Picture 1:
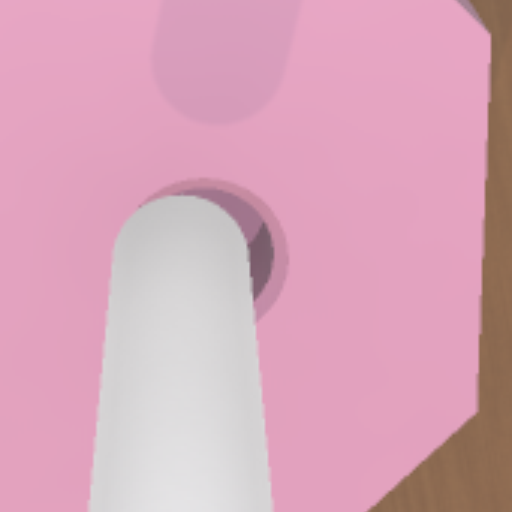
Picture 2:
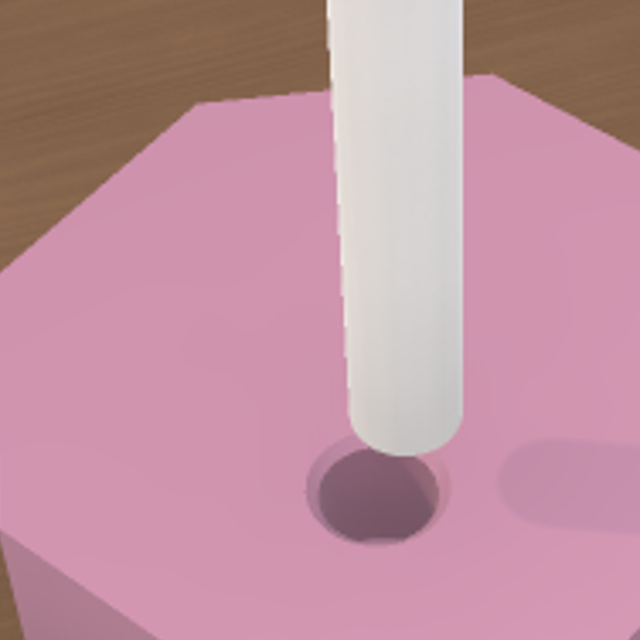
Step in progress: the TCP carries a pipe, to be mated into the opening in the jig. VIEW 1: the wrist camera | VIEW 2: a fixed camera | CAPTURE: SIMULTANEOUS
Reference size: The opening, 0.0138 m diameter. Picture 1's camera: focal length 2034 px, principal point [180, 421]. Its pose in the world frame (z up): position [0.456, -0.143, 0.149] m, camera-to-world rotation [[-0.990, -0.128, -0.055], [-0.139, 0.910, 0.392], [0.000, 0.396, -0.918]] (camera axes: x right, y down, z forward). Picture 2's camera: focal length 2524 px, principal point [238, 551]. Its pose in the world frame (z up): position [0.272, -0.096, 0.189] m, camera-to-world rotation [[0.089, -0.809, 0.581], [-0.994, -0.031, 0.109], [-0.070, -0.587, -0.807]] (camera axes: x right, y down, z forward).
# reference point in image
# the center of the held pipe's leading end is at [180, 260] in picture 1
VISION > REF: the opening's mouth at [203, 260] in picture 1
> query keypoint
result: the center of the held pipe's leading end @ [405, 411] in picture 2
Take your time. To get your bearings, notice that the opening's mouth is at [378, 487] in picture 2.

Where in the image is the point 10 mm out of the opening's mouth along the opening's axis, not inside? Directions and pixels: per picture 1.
[204, 295]

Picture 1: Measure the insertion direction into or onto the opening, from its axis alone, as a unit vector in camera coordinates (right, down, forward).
[0.00, -0.40, 0.92]

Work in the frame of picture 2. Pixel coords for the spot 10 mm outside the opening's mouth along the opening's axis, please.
[375, 432]

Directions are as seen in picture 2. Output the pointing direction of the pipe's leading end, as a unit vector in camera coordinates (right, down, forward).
[0.07, 0.59, 0.81]

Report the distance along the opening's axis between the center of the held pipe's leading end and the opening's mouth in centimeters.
1.0 cm

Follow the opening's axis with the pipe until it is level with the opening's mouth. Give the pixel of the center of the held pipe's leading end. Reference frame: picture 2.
[407, 469]

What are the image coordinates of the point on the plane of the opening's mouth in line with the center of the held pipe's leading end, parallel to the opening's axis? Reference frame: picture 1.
[180, 225]

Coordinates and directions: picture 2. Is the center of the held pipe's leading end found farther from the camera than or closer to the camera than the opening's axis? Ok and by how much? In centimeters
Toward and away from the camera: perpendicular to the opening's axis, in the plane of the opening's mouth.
0.2 cm farther

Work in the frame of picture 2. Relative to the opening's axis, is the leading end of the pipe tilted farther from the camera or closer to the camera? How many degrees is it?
0°
